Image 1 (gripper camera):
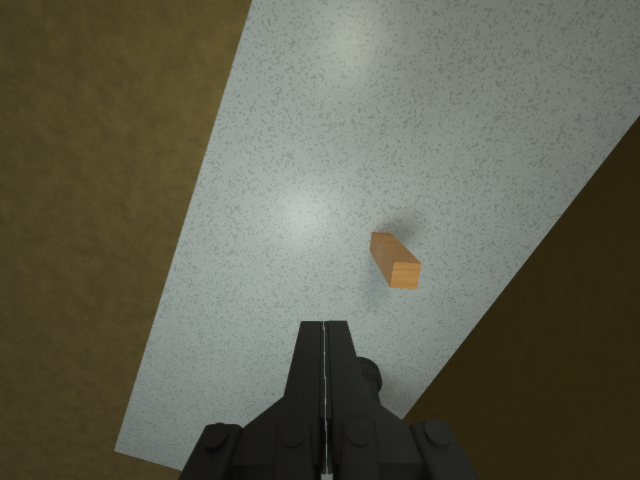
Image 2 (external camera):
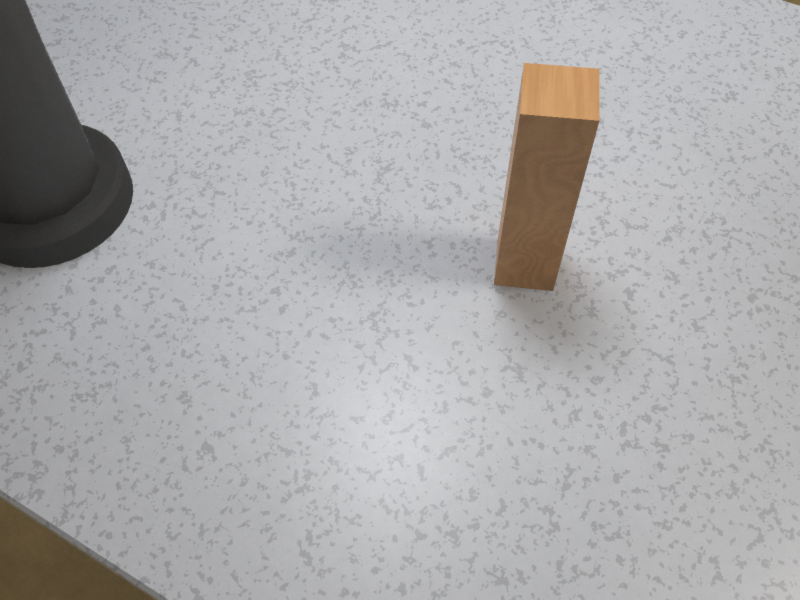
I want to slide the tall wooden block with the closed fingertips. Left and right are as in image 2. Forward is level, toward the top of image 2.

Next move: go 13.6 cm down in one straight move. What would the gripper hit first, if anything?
Nothing
